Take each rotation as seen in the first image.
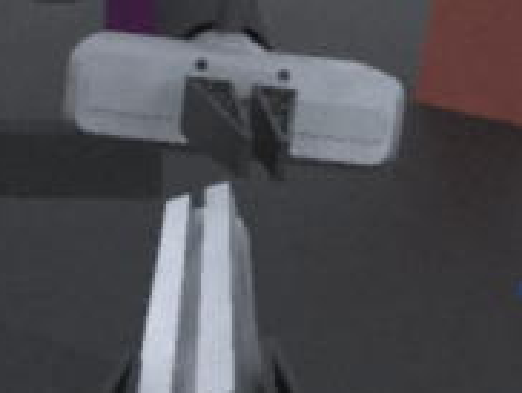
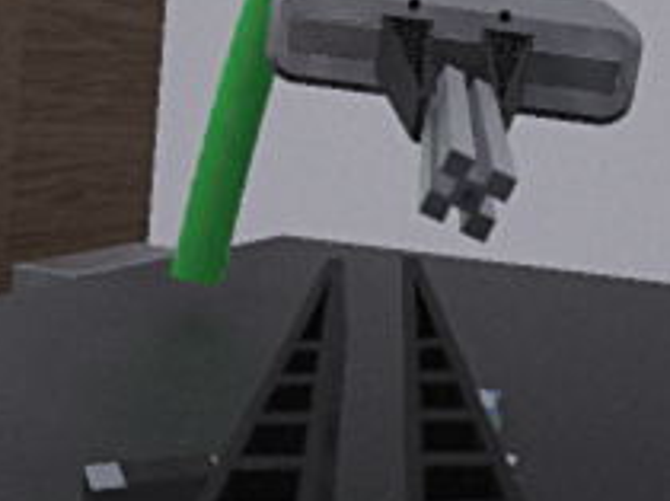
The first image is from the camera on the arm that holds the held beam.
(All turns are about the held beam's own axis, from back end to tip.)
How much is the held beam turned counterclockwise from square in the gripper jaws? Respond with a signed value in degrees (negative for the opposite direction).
19
